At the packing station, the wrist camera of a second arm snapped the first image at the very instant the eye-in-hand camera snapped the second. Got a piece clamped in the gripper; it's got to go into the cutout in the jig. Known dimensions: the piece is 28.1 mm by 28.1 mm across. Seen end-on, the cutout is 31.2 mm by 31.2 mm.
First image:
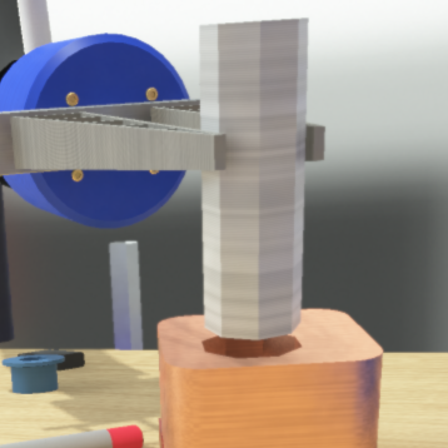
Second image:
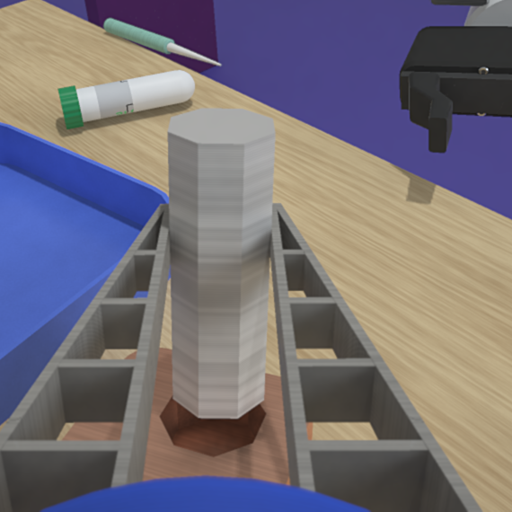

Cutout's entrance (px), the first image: (250, 344)
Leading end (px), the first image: (252, 325)
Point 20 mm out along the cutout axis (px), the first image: (251, 283)
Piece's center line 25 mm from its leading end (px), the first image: (252, 246)
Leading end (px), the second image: (218, 386)
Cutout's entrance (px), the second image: (212, 415)
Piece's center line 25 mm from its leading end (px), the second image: (219, 320)
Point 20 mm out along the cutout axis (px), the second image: (211, 365)
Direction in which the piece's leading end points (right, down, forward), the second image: [-0.01, 0.92, 0.40]
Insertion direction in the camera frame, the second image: [0.01, 0.90, 0.43]
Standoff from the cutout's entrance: 8 mm
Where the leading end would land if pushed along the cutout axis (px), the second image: (219, 404)
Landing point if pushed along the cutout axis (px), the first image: (252, 348)

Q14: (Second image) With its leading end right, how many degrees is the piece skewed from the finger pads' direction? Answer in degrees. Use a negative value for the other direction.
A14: -1

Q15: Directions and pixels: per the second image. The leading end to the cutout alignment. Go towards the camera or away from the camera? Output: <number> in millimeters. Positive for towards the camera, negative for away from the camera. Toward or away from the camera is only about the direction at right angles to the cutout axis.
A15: 4

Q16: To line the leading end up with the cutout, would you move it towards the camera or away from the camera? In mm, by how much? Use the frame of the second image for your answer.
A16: 4 mm towards

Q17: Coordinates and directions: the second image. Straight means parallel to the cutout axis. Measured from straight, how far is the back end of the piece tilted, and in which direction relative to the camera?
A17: 2°, away from the camera

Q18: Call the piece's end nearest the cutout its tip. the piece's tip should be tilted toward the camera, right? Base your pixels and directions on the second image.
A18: no

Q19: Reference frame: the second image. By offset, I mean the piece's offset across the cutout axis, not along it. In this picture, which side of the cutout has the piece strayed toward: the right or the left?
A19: It has strayed toward the right.

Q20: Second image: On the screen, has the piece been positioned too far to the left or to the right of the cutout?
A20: It has been positioned too far to the right.

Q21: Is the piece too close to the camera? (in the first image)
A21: Yes.

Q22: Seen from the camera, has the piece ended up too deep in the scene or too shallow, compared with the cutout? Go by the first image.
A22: Too shallow
